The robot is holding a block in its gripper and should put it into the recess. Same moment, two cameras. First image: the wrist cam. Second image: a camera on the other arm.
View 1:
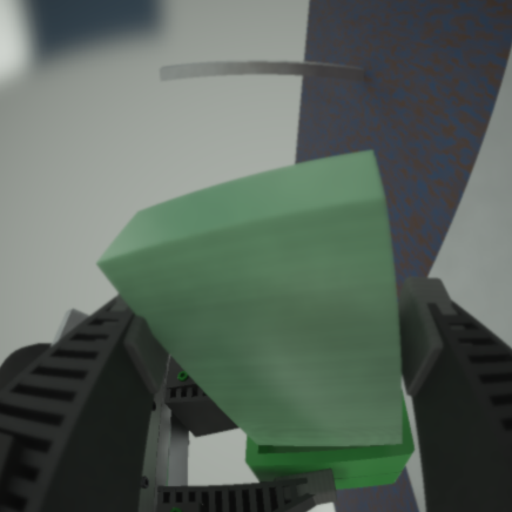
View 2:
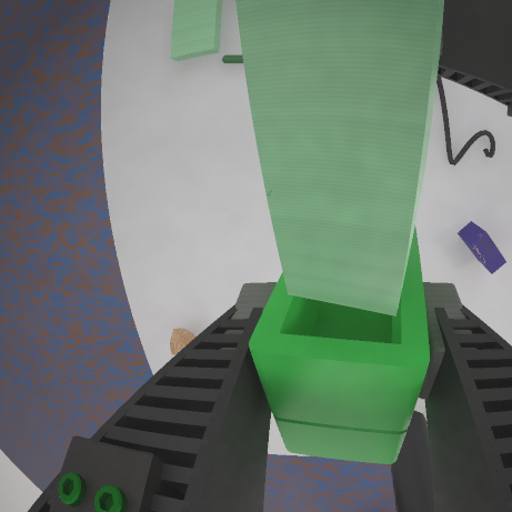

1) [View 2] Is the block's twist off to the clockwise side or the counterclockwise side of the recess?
clockwise
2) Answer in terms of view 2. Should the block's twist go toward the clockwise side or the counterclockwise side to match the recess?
counterclockwise
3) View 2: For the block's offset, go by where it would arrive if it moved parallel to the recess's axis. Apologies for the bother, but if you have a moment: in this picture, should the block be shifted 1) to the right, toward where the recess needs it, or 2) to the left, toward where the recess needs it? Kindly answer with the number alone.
2
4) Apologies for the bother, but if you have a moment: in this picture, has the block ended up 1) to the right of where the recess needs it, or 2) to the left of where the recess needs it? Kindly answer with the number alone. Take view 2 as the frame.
1
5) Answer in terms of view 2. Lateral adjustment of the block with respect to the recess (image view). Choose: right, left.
Left
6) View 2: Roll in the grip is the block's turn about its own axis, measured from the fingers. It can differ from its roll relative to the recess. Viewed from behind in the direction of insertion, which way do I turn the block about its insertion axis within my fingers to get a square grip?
Anticlockwise
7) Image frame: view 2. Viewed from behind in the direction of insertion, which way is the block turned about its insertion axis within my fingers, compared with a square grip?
Clockwise
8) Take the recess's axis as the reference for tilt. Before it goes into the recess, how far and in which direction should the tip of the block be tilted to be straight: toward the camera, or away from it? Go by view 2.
11° toward the camera
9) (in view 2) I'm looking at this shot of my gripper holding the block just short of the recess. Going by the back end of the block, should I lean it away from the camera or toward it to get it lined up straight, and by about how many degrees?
Away from the camera, 11°
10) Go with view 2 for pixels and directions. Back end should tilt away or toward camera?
away
